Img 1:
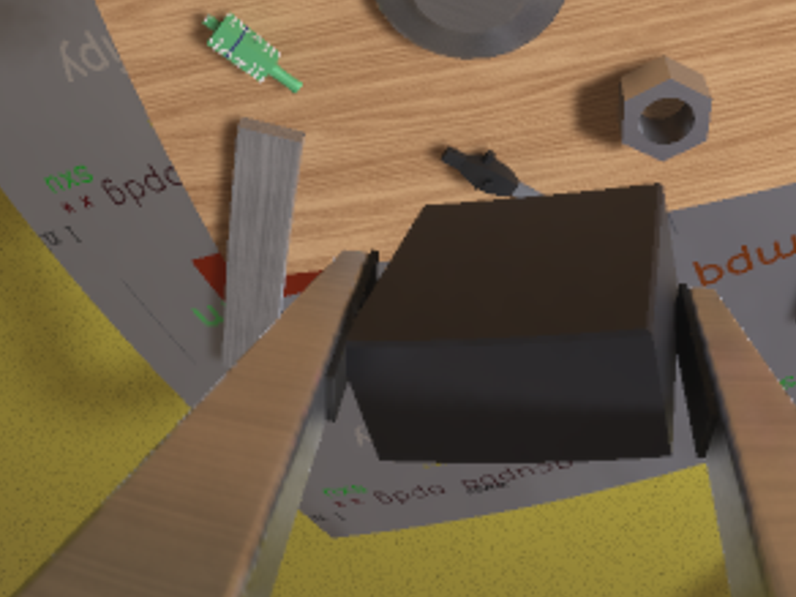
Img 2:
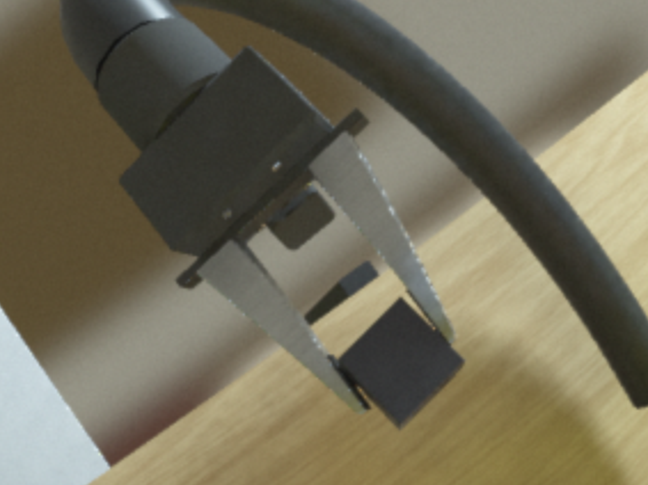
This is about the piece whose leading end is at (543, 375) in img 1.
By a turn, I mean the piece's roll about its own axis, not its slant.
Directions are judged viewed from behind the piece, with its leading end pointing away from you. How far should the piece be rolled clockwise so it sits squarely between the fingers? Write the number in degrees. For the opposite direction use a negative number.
-9
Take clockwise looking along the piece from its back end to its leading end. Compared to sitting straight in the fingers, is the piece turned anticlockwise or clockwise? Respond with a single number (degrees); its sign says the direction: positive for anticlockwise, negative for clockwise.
-9
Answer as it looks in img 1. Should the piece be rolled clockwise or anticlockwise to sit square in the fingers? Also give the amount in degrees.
9° anticlockwise
